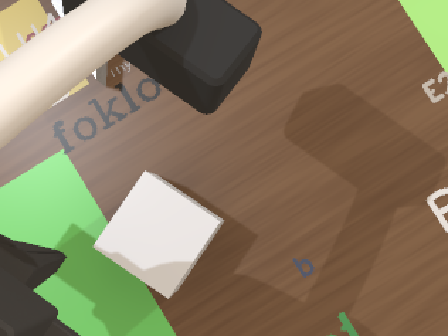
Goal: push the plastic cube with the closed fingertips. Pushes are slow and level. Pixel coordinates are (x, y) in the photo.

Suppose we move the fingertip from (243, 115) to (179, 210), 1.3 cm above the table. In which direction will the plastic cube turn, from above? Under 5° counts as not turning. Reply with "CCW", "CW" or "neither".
neither
